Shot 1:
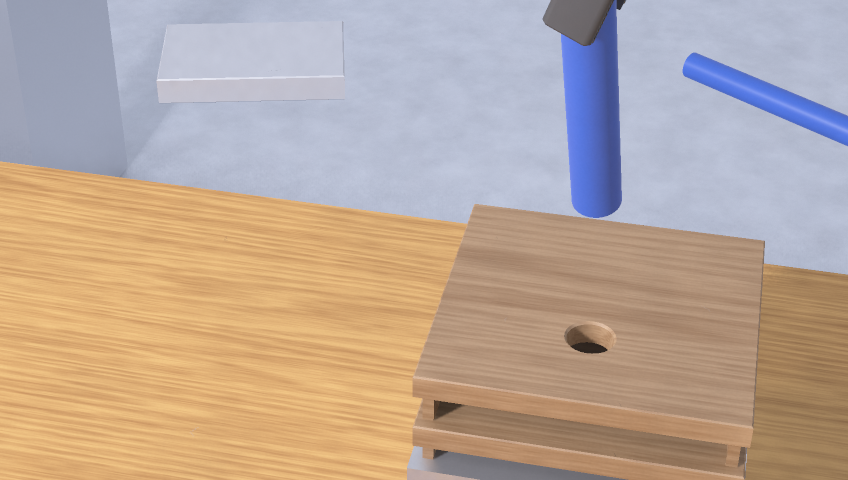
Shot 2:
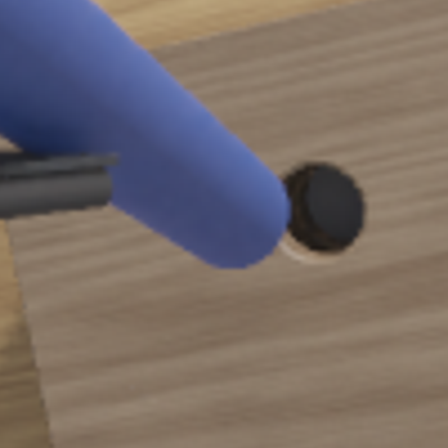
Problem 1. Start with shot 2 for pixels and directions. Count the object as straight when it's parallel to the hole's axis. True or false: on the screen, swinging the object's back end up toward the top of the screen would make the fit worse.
True
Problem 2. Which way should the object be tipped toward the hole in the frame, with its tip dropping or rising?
rising
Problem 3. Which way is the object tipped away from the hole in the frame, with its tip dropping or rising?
dropping
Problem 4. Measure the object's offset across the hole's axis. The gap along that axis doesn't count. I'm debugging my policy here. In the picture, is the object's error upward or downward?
Upward
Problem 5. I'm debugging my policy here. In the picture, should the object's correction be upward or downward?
Downward
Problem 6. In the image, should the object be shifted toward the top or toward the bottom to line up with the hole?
Toward the bottom
